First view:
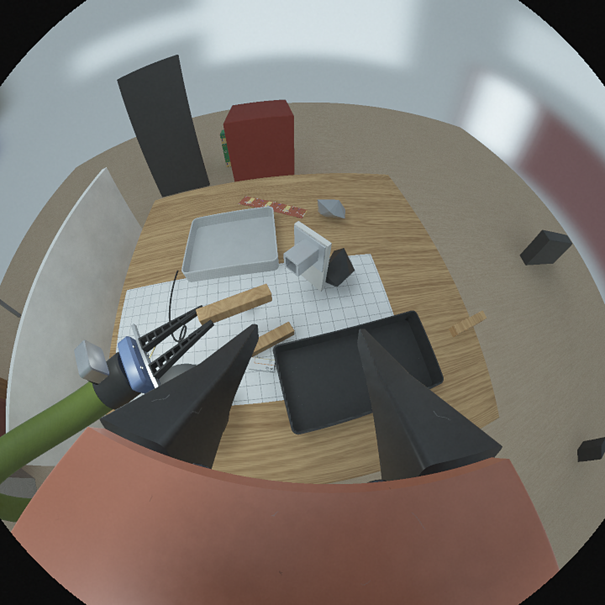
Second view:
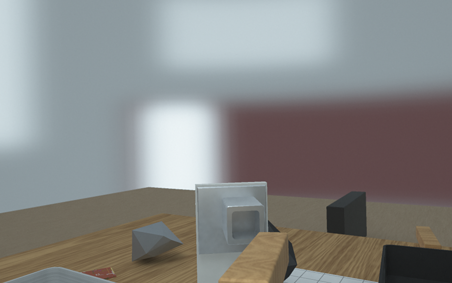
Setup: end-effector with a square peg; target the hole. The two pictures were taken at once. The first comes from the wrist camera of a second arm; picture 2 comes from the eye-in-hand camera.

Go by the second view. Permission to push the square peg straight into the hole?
No. Swing the square peg's tail end 19° right and 4° down in the image, pivoting on its leading end. Move the square peg 10.4 mm left and 2.7 mm up in the image. Then guide it straight in.
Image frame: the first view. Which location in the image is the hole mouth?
(290, 265)
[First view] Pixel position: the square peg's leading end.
(269, 292)
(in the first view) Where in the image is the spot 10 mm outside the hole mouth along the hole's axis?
(285, 269)
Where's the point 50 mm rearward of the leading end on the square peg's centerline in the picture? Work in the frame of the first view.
(235, 304)
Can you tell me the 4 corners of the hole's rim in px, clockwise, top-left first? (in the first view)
(285, 256), (296, 265), (296, 274), (286, 265)
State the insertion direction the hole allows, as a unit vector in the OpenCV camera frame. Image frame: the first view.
[0.70, -0.63, 0.34]
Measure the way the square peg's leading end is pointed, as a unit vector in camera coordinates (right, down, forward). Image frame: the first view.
[0.89, -0.35, 0.29]
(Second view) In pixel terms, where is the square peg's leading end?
(273, 247)
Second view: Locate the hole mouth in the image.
(245, 224)
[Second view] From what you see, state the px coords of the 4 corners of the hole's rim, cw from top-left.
(231, 211), (259, 210), (260, 238), (232, 239)
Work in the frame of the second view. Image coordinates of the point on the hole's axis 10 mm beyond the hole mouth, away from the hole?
(247, 228)
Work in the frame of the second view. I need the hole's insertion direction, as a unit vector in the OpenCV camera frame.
[-0.10, 0.00, 1.00]
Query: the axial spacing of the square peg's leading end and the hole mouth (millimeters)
50.9 mm
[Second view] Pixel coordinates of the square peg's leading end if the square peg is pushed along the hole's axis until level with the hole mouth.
(258, 228)
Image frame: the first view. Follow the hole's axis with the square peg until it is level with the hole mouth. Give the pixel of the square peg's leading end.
(295, 270)
